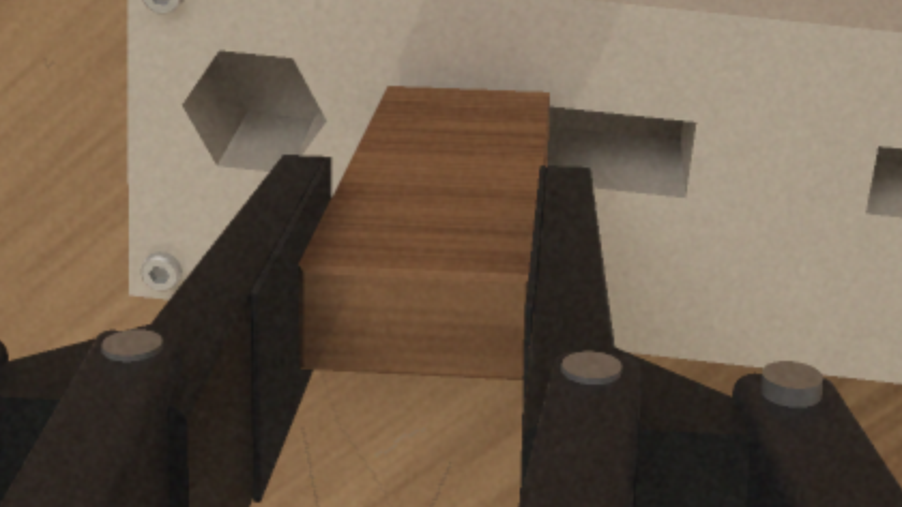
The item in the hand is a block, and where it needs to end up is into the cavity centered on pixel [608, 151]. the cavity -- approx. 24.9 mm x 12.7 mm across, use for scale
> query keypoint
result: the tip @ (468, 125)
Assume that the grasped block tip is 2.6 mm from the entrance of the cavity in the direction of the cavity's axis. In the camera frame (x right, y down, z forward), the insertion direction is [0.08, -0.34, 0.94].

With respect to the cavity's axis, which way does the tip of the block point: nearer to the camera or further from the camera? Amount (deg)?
further, 8 deg

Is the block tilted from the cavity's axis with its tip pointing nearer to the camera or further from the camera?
further

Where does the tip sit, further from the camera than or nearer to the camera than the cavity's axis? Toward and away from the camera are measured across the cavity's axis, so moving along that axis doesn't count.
nearer

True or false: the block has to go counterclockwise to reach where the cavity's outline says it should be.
False.

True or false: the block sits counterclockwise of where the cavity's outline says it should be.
True.
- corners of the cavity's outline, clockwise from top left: (529, 104), (696, 122), (685, 198), (521, 180)
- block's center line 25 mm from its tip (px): (452, 181)
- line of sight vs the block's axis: 18 deg
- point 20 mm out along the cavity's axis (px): (607, 215)
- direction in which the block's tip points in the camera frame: [0.06, -0.21, 0.98]
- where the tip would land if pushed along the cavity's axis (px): (469, 118)
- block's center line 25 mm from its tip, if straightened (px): (450, 205)
